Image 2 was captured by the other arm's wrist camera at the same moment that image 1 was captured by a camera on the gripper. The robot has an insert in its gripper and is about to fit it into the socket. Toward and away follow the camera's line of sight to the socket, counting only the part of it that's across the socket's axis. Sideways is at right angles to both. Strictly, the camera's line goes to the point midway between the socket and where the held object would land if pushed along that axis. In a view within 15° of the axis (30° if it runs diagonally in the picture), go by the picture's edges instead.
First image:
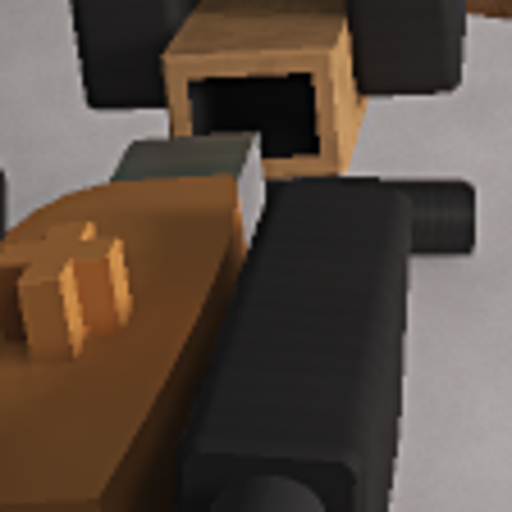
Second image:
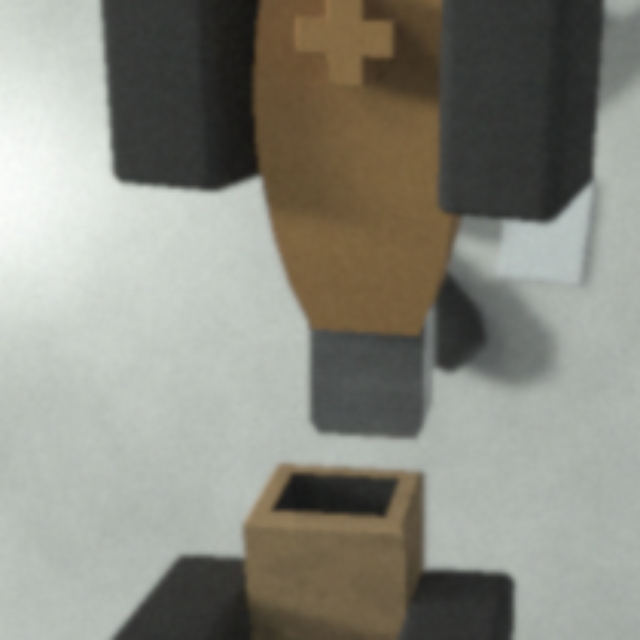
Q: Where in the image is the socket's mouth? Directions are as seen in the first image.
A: (253, 117)
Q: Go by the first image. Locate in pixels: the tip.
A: (203, 169)
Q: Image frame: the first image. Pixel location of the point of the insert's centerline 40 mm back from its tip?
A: (62, 487)
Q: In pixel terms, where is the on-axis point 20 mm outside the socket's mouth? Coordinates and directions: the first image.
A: (207, 213)
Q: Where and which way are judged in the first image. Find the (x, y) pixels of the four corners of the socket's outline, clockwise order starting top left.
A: (186, 79), (313, 72), (320, 156), (195, 162)
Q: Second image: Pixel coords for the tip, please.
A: (373, 424)
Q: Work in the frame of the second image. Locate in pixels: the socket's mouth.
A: (337, 494)
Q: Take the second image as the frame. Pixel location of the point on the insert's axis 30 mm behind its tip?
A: (374, 86)
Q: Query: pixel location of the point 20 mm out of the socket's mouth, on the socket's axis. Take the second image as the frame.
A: (327, 288)
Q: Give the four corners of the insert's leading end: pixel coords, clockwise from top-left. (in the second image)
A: (332, 410), (424, 415), (415, 439), (318, 433)
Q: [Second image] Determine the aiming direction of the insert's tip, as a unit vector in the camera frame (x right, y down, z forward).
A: [-0.06, 0.94, 0.32]
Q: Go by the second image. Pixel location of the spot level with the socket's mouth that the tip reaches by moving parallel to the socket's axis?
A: (375, 486)
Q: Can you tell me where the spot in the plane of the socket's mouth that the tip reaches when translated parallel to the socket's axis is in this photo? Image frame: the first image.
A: (218, 140)
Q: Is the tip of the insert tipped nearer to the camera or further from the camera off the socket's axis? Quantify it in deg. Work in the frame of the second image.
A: nearer, 5 degrees
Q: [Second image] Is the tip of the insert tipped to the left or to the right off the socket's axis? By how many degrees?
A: left, 2 degrees
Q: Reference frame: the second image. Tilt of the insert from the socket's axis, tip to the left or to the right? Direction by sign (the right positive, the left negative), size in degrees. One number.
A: -2
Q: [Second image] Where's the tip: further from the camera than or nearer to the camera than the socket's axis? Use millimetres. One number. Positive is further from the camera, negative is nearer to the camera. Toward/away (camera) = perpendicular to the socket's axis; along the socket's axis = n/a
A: 1.1
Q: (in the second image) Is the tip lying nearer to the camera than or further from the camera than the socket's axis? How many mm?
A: further, 1.1 mm
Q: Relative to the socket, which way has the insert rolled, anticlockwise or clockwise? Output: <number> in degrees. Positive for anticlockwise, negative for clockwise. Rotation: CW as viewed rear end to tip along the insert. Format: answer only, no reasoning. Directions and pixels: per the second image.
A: 1
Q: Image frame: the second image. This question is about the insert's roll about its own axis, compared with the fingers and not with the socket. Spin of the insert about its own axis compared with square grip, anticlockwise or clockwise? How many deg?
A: anticlockwise, 9 degrees
